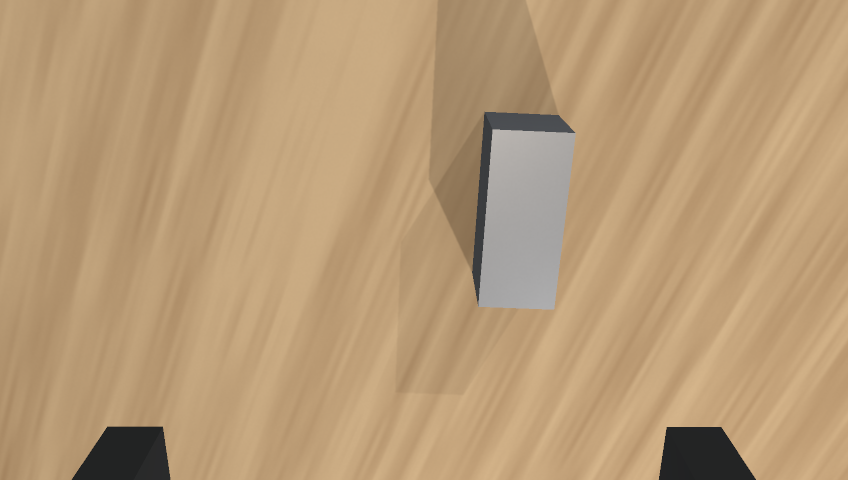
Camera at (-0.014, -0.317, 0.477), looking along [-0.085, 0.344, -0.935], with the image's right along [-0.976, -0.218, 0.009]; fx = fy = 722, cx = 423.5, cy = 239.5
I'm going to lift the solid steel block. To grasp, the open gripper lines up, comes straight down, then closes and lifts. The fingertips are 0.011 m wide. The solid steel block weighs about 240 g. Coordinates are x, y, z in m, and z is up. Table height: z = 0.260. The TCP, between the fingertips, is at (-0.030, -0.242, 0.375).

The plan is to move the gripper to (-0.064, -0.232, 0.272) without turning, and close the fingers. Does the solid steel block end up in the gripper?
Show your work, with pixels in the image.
Open fingertips: (379, 288) and (648, 289)
Their height above the table: 0.012 m
Way in: clear.
The fingers overlap it by 0.013 m from their tips.
Width at the pads: 0.022 m
Once gripped, the pads press on it head-on.
Weight: about 240 g
Center of mass: (518, 209), 0.025 m horizontally from the middle of where it's gripped
The pads can hold that.
Answer: Yes.

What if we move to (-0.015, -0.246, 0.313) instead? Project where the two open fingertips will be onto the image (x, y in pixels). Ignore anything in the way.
(187, 270) and (528, 271)

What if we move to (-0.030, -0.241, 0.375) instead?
(168, 452) and (660, 452)

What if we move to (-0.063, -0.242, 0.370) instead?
(356, 467) and (822, 467)

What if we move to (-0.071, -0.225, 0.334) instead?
(389, 429) and (744, 429)

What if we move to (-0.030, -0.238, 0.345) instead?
(213, 373) and (610, 374)
